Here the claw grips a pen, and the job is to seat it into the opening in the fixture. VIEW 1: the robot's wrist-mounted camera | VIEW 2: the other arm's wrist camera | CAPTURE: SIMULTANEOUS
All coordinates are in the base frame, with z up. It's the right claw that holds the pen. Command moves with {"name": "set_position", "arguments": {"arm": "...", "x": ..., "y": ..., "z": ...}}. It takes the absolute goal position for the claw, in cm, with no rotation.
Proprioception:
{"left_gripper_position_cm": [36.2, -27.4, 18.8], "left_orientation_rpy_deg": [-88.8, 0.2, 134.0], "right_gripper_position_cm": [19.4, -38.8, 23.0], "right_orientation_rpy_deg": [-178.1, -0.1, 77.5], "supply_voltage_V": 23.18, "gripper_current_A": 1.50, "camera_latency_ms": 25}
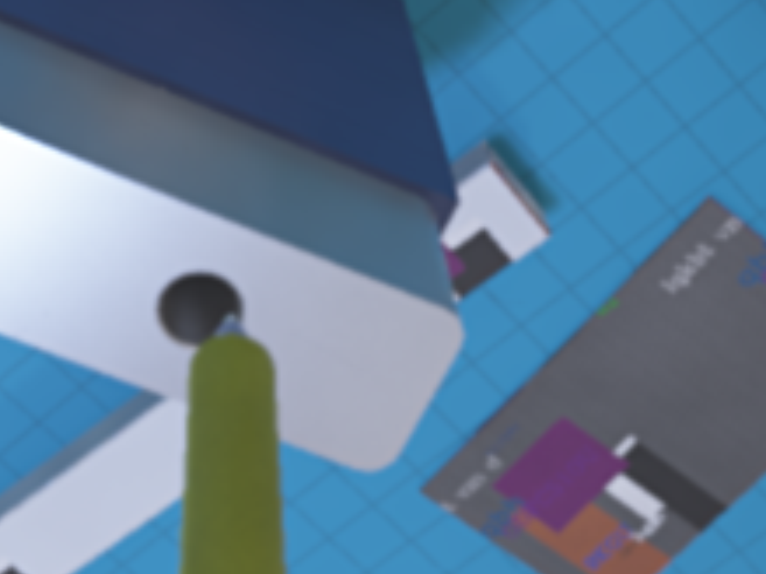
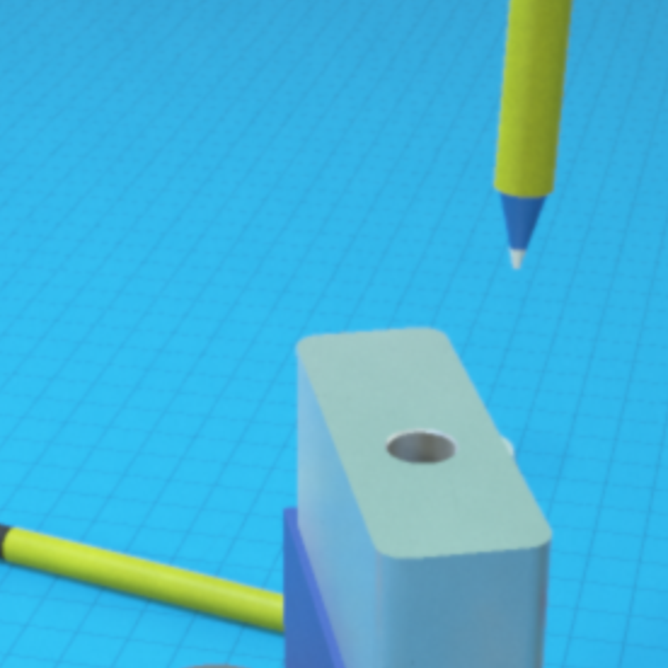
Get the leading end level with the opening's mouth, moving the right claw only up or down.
{"name": "set_position", "arguments": {"arm": "right", "x": 19.4, "y": -38.8, "z": 20.3}}
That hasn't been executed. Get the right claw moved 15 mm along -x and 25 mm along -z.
{"name": "set_position", "arguments": {"arm": "right", "x": 17.9, "y": -38.8, "z": 20.5}}
